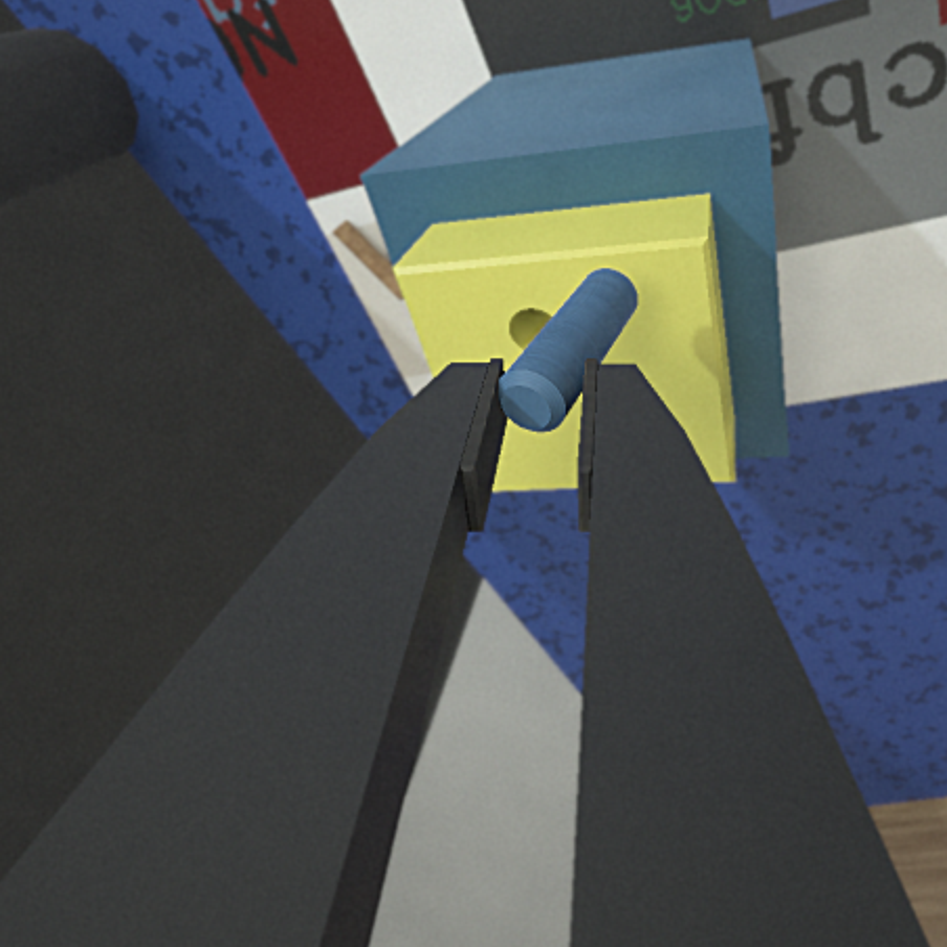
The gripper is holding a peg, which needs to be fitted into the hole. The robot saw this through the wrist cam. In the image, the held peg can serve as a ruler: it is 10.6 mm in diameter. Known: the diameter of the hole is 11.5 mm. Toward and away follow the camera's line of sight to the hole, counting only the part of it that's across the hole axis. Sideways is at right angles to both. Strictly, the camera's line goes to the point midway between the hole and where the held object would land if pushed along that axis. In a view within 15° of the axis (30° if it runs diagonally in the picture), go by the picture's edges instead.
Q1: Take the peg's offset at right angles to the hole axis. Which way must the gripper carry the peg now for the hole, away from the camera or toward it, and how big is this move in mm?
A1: Away from the camera, 25.3 mm.
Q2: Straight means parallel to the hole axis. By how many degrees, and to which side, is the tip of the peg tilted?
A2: 11° to the right
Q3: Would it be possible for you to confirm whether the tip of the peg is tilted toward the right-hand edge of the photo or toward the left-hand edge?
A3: It is tilted toward the right-hand edge.
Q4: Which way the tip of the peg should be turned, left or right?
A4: It should be turned to the left.
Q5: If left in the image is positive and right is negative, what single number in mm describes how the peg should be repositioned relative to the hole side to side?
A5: +11.6 mm
